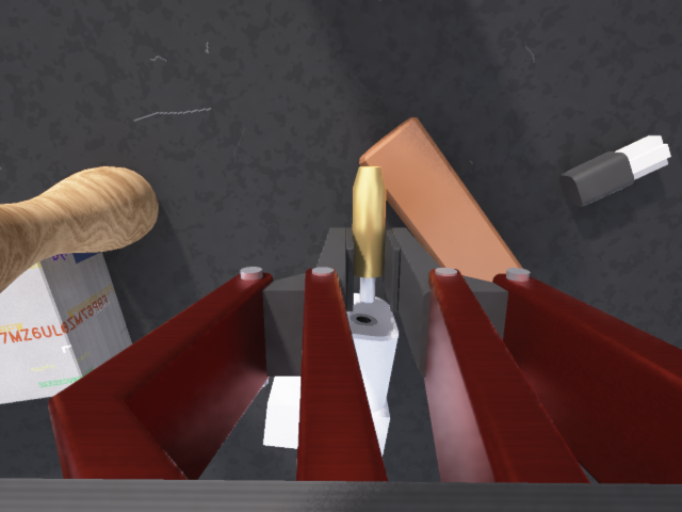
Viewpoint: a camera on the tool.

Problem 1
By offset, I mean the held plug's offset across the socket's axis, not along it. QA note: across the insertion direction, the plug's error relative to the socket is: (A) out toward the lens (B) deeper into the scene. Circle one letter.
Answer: A

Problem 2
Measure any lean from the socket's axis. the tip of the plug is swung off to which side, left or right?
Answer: right

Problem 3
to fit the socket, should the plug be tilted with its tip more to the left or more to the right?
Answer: left

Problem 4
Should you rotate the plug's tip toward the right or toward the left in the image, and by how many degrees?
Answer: Toward the left, 8°
